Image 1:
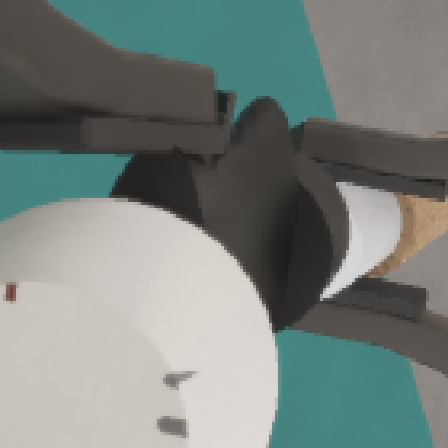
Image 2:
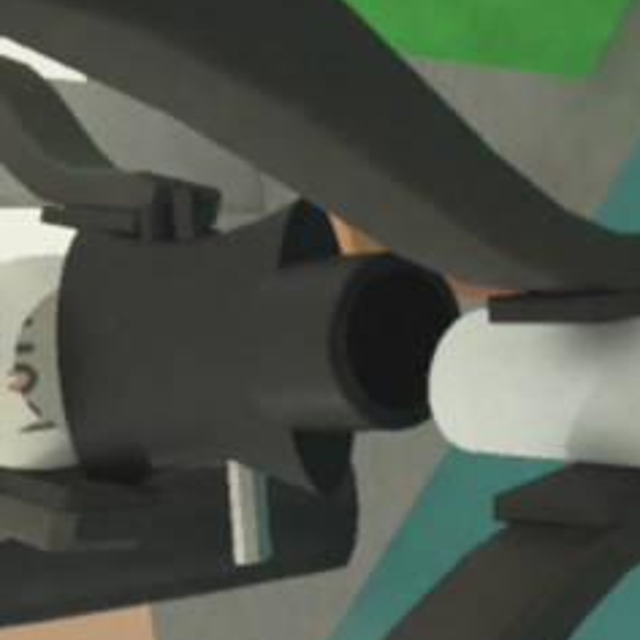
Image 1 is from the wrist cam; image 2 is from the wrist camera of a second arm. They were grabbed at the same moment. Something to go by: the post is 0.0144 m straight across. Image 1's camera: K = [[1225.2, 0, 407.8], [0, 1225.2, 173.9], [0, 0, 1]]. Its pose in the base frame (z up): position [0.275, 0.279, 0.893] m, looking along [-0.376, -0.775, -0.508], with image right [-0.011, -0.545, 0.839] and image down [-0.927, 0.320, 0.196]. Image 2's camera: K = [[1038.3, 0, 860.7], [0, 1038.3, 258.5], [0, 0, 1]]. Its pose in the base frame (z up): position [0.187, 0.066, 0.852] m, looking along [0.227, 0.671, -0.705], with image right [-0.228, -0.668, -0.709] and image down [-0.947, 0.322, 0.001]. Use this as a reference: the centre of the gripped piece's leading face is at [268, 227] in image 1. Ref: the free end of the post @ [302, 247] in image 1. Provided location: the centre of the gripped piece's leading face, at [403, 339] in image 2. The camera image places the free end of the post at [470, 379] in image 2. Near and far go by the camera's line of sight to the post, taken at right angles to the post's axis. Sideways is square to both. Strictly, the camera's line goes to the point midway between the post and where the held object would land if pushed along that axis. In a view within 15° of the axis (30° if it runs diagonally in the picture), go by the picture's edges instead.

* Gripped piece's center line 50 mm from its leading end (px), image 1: [120, 357]
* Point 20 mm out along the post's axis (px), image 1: [252, 271]
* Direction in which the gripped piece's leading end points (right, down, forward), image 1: [0.12, -0.16, 0.98]
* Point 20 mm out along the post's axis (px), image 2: [334, 371]
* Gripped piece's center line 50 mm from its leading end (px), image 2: [84, 358]
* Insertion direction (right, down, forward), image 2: [0.91, -0.01, -0.42]
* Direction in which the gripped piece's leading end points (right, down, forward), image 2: [0.94, -0.07, -0.33]
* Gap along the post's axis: 11.2 mm
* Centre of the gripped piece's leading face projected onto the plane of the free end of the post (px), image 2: [481, 342]
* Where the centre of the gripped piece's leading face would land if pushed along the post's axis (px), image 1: [295, 216]
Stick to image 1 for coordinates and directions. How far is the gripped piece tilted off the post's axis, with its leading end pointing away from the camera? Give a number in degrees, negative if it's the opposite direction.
2
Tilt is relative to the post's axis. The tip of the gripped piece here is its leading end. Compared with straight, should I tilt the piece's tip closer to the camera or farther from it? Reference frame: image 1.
Closer to the camera.
